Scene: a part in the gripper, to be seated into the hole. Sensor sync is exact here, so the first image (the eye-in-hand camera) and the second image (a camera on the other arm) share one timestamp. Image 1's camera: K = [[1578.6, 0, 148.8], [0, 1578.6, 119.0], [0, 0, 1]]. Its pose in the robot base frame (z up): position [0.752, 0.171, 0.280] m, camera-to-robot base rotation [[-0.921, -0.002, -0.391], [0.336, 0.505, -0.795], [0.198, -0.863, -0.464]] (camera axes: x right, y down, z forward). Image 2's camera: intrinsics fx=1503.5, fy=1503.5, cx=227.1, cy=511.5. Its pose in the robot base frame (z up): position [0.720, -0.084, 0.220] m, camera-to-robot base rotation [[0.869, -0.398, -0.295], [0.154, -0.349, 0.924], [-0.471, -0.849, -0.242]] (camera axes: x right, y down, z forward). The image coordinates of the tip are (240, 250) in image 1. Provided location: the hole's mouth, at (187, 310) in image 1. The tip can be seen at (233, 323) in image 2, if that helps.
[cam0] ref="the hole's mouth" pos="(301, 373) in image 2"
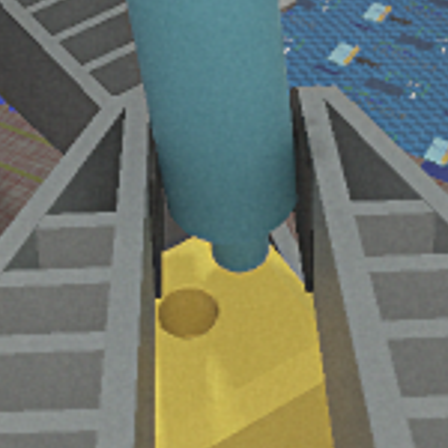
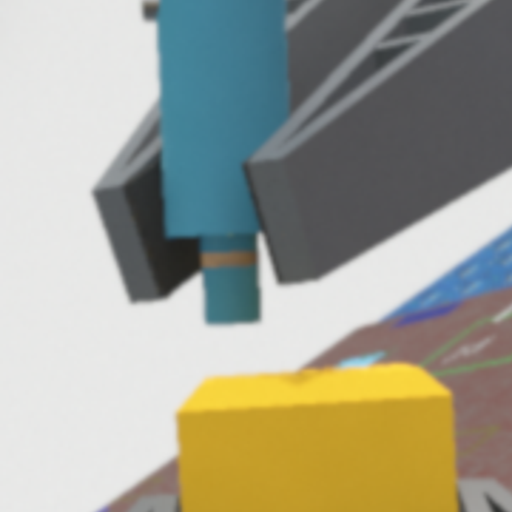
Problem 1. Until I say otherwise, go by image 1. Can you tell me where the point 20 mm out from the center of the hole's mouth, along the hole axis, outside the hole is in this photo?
(171, 181)

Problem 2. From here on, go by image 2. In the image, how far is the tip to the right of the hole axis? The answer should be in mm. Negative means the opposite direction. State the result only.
-6.4

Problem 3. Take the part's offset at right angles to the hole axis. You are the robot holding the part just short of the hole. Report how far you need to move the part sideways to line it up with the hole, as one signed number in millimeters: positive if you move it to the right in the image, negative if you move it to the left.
+6.4 mm

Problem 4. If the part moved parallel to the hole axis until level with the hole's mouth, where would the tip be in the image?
(236, 377)

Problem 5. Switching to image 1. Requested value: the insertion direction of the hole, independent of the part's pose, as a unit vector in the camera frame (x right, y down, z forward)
[0.09, 0.66, 0.74]

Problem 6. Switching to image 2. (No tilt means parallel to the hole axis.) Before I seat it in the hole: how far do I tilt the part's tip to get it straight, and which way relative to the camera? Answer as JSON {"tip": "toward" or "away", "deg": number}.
{"tip": "toward", "deg": 3.1}

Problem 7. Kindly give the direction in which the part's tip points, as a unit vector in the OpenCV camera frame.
[0.04, 0.98, 0.17]

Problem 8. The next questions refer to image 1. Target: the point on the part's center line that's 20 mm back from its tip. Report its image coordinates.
(219, 107)

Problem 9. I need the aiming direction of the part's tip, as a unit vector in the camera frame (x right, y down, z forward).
[0.14, 0.69, 0.71]

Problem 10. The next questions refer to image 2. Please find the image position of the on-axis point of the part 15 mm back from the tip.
(226, 167)

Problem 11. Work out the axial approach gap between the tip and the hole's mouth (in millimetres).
5.3

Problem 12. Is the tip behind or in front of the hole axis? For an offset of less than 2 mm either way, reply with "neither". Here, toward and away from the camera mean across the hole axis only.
neither

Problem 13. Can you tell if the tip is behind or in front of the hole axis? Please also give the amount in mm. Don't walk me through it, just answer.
0.2 mm behind

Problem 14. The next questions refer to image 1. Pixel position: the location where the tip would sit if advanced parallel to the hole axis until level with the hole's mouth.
(243, 282)

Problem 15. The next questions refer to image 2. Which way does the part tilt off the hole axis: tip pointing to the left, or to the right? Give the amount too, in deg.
1.3° left

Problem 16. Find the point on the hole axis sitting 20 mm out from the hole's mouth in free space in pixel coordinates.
(289, 166)

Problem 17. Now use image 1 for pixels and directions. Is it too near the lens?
No

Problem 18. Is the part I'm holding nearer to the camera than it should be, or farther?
It's farther than it should be.
